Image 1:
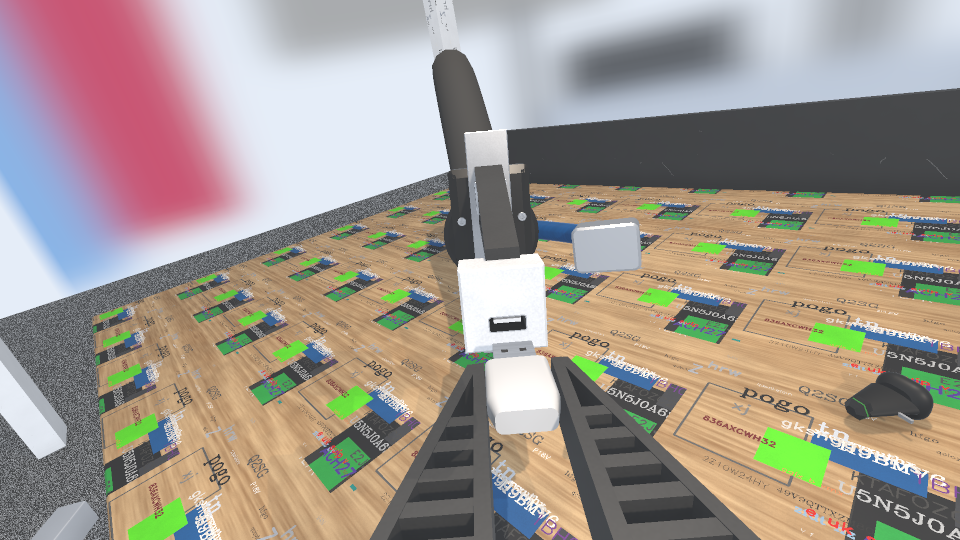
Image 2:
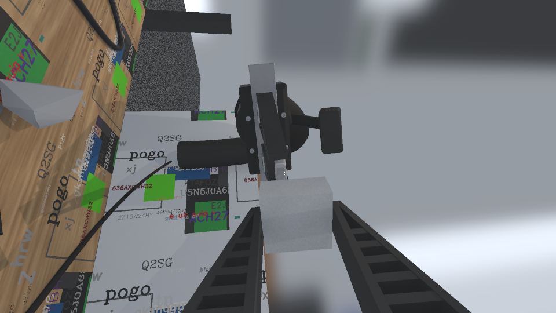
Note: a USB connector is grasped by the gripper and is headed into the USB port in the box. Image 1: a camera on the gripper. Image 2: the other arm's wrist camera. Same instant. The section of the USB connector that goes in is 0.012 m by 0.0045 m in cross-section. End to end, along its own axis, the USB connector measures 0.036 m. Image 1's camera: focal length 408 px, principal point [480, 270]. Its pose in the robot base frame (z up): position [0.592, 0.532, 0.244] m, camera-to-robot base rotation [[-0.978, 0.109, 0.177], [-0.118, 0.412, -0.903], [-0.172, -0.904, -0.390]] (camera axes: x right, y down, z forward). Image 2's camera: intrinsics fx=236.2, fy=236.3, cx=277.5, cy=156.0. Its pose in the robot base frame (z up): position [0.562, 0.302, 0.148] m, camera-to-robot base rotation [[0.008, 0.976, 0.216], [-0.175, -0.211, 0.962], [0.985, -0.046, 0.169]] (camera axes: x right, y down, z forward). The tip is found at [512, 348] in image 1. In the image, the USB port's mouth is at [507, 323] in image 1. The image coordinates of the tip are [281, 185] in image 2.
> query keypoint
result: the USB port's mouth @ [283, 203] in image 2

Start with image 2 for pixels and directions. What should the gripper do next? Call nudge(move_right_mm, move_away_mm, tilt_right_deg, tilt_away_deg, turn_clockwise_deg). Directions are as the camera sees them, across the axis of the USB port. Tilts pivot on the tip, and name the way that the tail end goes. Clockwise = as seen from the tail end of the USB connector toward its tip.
nudge(0.0, -0.1, 0, 0, 0)
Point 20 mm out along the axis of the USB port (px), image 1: [512, 349]
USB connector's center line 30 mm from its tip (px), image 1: [523, 406]
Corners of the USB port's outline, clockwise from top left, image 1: [488, 318], [525, 315], [526, 329], [490, 332]
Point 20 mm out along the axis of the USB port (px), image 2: [281, 184]
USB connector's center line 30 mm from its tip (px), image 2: [279, 164]
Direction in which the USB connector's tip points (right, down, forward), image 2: [0.03, 0.36, -0.93]
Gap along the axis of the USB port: 0.0193 m
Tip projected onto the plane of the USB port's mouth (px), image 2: [283, 203]
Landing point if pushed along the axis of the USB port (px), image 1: [507, 323]
